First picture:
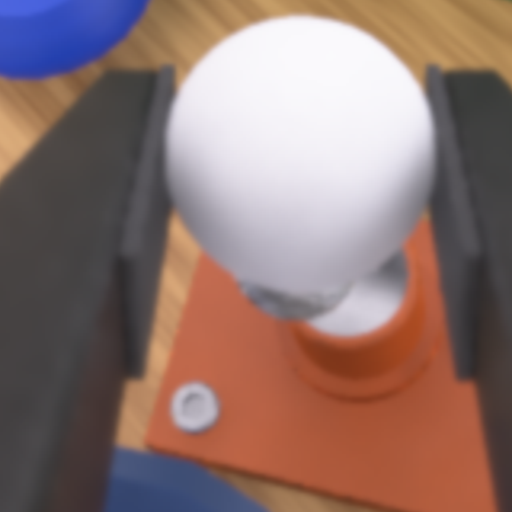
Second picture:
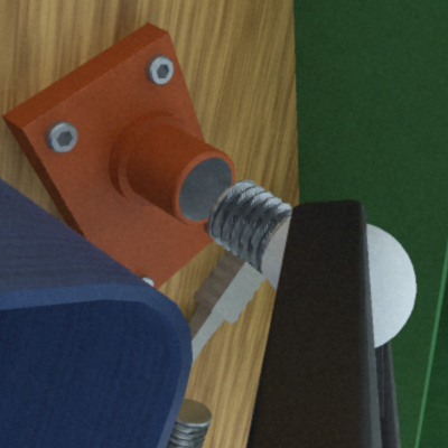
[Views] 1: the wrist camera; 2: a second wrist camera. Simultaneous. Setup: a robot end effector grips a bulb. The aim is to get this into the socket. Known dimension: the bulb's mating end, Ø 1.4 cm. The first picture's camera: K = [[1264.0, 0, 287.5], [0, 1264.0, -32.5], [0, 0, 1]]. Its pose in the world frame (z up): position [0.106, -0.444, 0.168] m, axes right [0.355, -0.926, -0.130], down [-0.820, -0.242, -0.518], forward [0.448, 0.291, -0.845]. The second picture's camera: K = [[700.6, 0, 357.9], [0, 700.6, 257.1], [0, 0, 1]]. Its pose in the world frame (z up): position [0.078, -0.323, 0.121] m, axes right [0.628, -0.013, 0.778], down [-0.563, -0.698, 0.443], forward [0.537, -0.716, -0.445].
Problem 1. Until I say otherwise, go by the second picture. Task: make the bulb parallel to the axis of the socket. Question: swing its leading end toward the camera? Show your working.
If it were straight, the bulb would be seen about 53° from end-on
It's seen about 60° from end-on
Its back end leans 60 - 53 = 7° away from the camera, so its leading end points toward the camera
Final answer: No
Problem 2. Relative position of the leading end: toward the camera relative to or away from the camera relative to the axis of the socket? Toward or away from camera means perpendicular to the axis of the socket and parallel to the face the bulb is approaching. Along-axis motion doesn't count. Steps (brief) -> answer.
The second picture: leading end at (230, 209), socket at (206, 189)
The first picture: leading end at (296, 260), socket at (346, 273)
Let g be the gap along the axis, d the offset away from the second picture's camera, and s the offset downward in the second picture
s ≈ 1.0 mm
In the second picture it looks 5.9 mm out along the axis: 0.77 g + 0.64 d = 5.9
In the first picture it looks -4.8 mm across the axis (right is positive): 1.0 d - 0.01 s = -4.8
Solving: g = 11.6 mm, d = -4.8 mm
Final answer: Toward
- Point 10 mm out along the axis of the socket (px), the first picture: (338, 244)
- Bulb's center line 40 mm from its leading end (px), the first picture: (302, 99)
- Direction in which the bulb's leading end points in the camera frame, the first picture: [-0.01, 0.52, 0.85]
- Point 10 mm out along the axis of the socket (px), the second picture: (240, 209)
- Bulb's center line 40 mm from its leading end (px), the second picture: (399, 318)
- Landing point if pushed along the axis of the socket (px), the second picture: (190, 185)
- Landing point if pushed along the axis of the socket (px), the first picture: (308, 292)
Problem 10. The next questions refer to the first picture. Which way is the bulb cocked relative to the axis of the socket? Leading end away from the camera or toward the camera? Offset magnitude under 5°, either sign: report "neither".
neither
